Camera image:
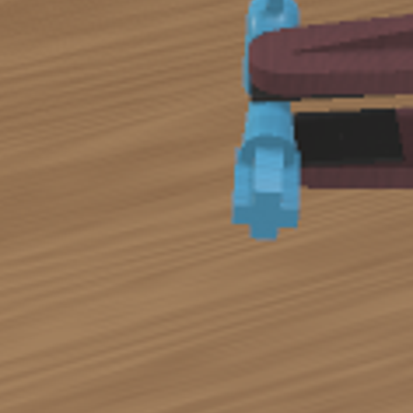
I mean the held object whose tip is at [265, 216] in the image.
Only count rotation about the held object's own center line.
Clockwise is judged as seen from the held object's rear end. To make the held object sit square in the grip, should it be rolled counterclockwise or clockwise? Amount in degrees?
Clockwise, 8°
